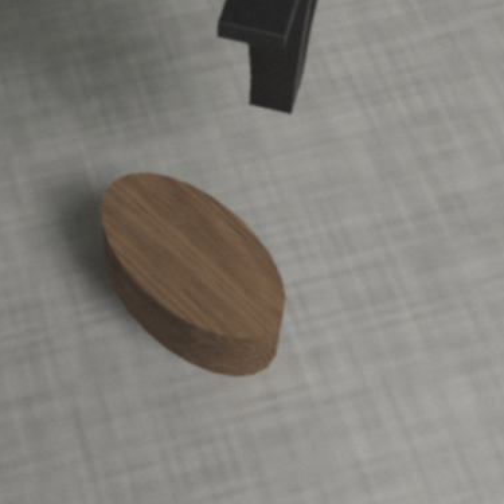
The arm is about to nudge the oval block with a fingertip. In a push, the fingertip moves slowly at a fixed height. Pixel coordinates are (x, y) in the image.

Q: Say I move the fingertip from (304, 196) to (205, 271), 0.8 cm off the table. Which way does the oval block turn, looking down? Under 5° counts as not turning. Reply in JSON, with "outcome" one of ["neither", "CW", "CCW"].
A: {"outcome": "neither"}

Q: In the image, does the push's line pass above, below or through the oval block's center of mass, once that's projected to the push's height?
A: Through it

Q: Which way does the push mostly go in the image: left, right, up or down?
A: left
